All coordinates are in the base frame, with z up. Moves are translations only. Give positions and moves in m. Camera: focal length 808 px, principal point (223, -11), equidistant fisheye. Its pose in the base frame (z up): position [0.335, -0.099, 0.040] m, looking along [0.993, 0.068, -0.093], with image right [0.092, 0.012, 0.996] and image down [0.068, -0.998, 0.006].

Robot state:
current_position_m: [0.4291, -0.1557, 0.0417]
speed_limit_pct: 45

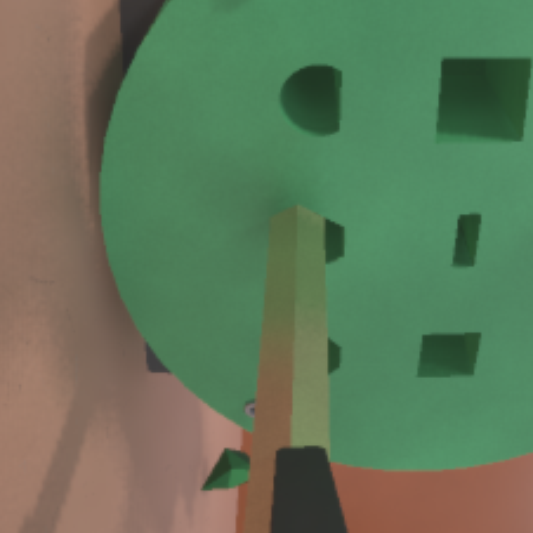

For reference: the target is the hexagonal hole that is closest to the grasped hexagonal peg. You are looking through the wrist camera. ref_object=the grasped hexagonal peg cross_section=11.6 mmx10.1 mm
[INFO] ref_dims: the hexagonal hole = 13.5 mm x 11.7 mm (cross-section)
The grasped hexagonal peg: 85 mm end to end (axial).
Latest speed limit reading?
45%
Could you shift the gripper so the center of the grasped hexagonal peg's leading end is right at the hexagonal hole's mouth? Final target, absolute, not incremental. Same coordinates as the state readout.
[0.4317, -0.1588, 0.0451]
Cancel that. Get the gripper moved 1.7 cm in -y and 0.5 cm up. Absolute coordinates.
[0.4291, -0.1727, 0.0467]
